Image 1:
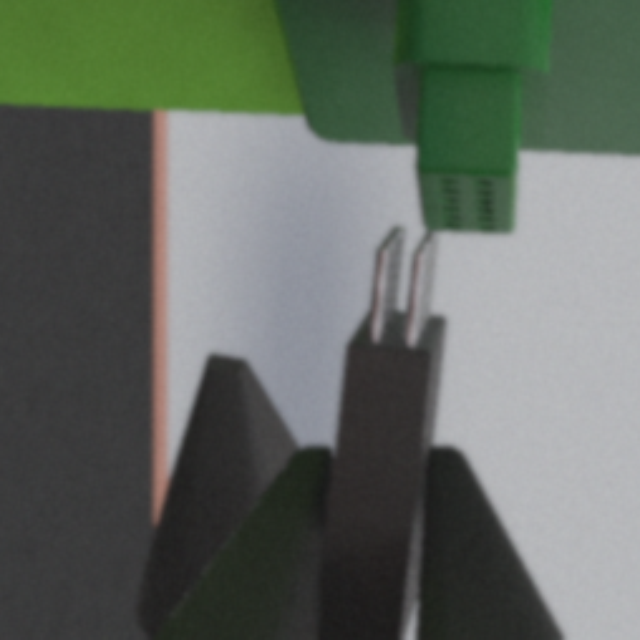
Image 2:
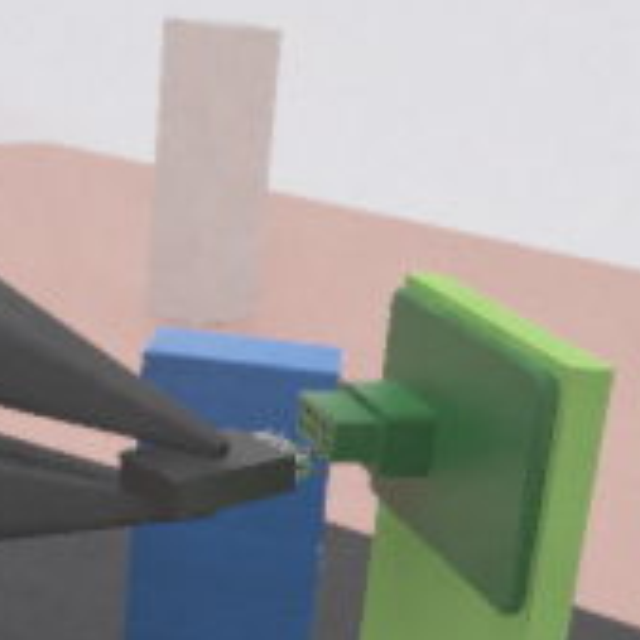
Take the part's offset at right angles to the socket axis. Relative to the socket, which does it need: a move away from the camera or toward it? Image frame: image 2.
toward

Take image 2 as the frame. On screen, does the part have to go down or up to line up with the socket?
Up

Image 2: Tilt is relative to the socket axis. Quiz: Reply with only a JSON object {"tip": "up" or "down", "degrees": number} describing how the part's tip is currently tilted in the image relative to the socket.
{"tip": "up", "degrees": 10}

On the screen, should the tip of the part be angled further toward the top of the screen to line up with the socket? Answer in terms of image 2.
No

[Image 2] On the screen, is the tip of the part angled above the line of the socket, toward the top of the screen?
Yes

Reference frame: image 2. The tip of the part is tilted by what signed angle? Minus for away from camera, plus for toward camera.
-19°
